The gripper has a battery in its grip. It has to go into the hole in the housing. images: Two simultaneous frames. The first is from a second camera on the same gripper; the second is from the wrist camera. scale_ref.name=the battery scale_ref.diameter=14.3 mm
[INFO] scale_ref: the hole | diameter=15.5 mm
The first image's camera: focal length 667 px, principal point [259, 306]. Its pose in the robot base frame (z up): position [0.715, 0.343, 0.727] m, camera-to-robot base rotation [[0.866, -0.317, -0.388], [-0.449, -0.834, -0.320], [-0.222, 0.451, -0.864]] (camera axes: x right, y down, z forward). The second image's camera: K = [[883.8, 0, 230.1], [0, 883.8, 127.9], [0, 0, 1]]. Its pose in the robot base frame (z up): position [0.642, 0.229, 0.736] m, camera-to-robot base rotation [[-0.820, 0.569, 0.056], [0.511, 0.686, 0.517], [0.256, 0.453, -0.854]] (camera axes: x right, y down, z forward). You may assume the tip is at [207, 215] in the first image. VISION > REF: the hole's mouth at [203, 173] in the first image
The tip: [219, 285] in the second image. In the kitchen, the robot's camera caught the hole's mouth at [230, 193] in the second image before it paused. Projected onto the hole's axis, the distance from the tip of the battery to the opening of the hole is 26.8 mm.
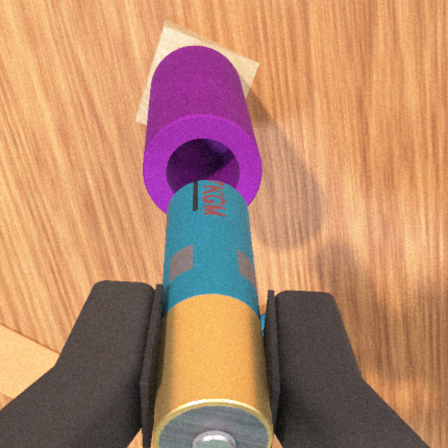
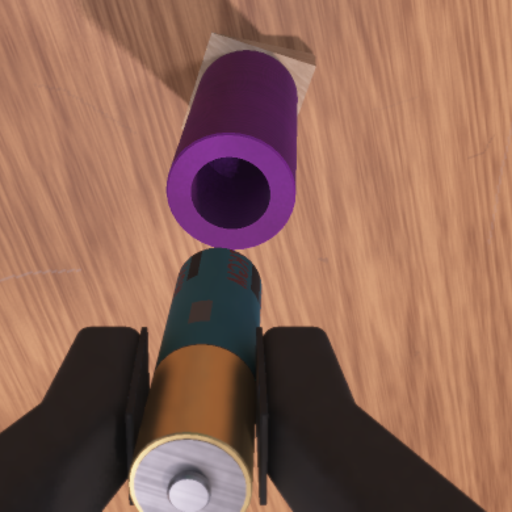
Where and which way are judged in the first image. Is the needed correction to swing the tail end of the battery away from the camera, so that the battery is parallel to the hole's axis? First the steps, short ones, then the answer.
If it were straight, the battery would be seen about 27° from end-on
It's seen about 32° from end-on
Its tail end leans 32 - 27 = 5° away from the camera, so its tip points towards the camera
So: no

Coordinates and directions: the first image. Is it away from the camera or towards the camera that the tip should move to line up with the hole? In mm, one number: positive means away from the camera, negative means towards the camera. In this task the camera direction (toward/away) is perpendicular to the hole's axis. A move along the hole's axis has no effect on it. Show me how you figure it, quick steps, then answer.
The first image: tip at [207, 215], hole at [203, 173]
The second image: tip at [219, 285], hole at [230, 193]
Let g be the gap along the axis, d the offset away from the first image's camera, and s the offset to the right in the first image
s ≈ 0.3 mm
In the first image it looks 7.1 mm out along the axis: 0.41 g + 0.91 d = 7.1
In the second image it looks 15.5 mm out along the axis: 0.44 g - 0.86 d + 0.24 s = 15.5
Solving: g = 26.8 mm, d = -4.3 mm
So: 4.3

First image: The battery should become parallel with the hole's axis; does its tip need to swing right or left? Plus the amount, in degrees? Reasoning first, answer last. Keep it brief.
Tip at [207, 215]
30 mm back along its center line: [210, 329]
If it were straight, that would be at [216, 315]
The difference has a component of 6.7 px left
At about 7.17 px/mm, that's 6.7 / 7.17 = 0.9 mm
Its tail end leans asin(0.9 / 30) = 2° that way, so its tip points right
So: left, 2°

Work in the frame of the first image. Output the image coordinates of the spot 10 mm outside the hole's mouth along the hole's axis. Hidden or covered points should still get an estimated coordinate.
[204, 194]

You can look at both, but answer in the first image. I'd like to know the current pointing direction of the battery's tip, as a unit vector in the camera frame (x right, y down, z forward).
[-0.07, -0.64, 0.76]

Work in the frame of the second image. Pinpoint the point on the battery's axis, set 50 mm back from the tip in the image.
[189, 488]

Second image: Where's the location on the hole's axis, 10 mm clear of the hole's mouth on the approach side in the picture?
[226, 217]

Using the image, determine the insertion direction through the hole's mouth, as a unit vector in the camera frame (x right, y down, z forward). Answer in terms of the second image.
[0.08, -0.37, 0.93]

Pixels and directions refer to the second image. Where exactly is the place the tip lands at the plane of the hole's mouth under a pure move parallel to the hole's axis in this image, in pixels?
[231, 212]

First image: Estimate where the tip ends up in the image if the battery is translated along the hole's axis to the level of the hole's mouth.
[202, 155]

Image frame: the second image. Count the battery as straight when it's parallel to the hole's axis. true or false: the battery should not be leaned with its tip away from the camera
true

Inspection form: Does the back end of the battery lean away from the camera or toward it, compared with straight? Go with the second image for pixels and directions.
The back end leans 5° toward the camera.
